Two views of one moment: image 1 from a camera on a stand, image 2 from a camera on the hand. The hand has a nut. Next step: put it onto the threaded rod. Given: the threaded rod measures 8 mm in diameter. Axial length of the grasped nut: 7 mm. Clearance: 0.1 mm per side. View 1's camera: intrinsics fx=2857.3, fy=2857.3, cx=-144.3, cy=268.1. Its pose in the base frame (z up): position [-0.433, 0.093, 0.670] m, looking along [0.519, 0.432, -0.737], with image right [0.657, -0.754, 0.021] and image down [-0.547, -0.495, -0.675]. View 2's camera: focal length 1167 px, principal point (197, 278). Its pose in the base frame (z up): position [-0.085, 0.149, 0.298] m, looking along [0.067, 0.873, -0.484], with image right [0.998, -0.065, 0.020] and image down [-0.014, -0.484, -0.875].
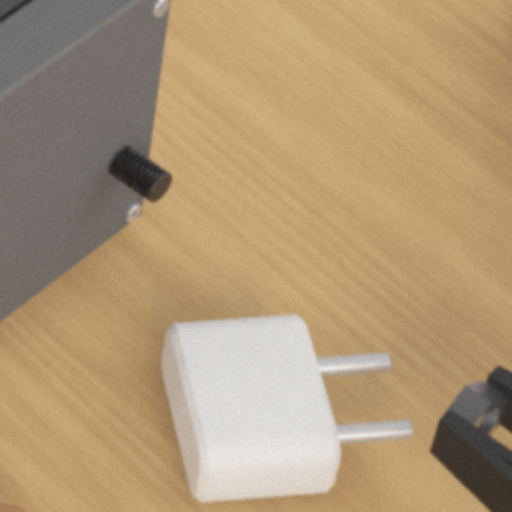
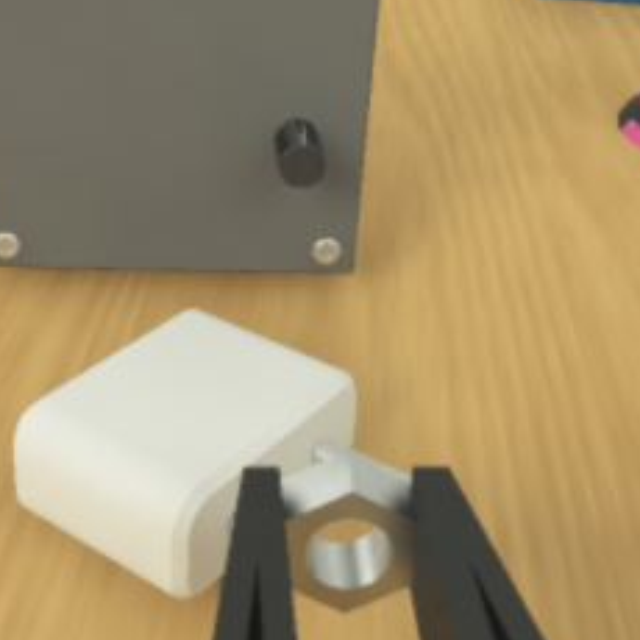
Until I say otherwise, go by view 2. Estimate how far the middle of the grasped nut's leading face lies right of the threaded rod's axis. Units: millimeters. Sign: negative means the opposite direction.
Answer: -2.5

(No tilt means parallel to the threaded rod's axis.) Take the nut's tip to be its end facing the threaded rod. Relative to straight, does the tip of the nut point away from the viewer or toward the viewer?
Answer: away

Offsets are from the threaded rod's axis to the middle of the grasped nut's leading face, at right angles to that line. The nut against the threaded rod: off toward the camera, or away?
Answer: away

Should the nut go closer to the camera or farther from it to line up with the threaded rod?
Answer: Closer
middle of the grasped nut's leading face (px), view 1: (459, 408)
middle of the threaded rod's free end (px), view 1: (161, 188)
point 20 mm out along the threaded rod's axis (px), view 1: (231, 236)
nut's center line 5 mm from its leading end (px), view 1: (479, 421)
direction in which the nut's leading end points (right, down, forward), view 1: [-0.70, -0.50, 0.51]
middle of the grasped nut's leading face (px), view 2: (341, 510)
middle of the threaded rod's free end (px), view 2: (302, 167)
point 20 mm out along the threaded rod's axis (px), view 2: (312, 221)
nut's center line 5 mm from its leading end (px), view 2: (346, 542)
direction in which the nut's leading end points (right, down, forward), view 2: [0.01, -0.44, 0.90]
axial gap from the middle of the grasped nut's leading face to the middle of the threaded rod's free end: 83.0 mm
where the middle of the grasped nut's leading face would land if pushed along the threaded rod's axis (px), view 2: (288, 175)
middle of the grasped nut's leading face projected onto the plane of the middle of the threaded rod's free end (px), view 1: (154, 197)

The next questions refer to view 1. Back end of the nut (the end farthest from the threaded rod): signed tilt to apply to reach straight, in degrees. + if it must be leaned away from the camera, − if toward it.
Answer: 3°

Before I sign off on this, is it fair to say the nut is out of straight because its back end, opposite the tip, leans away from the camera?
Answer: No
